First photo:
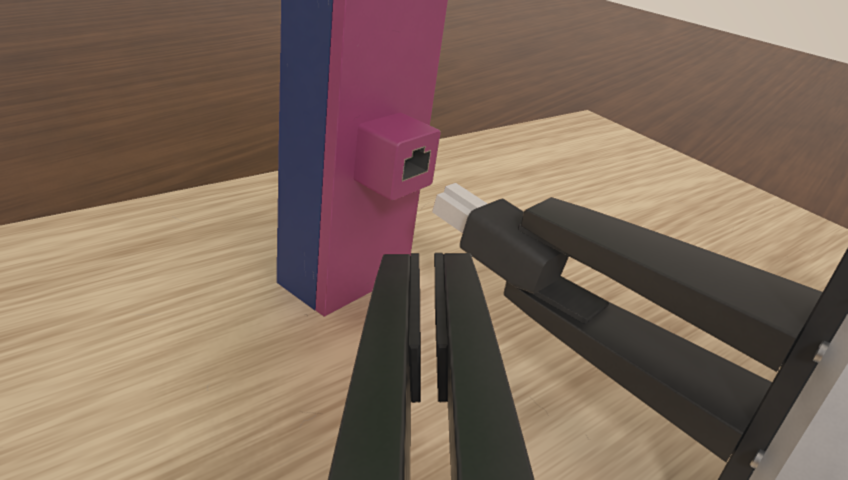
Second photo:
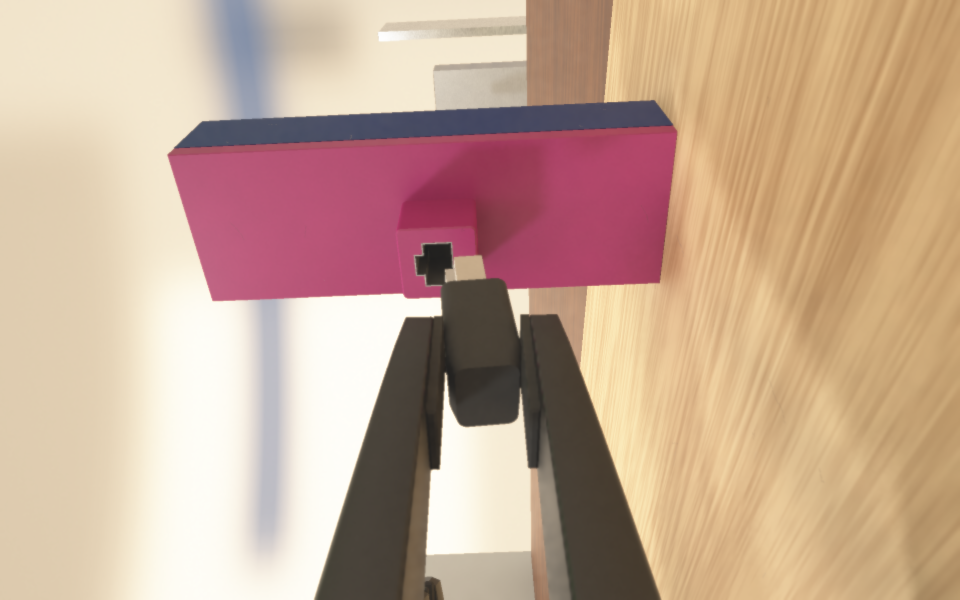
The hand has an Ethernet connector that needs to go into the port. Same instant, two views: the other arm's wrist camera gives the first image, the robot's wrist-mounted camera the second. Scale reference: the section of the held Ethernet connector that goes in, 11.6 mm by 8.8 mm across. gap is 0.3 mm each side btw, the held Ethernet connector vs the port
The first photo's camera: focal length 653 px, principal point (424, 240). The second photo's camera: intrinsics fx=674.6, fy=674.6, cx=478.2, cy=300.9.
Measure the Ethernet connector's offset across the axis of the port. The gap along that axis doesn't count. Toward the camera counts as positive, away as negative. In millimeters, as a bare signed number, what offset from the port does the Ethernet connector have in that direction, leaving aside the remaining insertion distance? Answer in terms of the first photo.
-6.7
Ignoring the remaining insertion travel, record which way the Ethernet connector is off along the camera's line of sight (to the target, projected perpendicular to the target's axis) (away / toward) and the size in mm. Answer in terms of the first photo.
Away, 6.7 mm
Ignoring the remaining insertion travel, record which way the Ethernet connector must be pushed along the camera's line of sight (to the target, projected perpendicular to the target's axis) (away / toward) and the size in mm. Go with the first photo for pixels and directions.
Toward, 6.7 mm
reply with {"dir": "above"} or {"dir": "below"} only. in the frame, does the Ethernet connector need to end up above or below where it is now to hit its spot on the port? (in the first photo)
{"dir": "above"}
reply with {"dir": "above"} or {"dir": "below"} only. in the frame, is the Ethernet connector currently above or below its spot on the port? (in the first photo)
{"dir": "below"}
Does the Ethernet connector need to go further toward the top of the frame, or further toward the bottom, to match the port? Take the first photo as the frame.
Further toward the top
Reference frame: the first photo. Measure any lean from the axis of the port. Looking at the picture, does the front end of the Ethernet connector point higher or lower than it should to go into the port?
higher
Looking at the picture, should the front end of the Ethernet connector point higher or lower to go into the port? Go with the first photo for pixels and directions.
lower
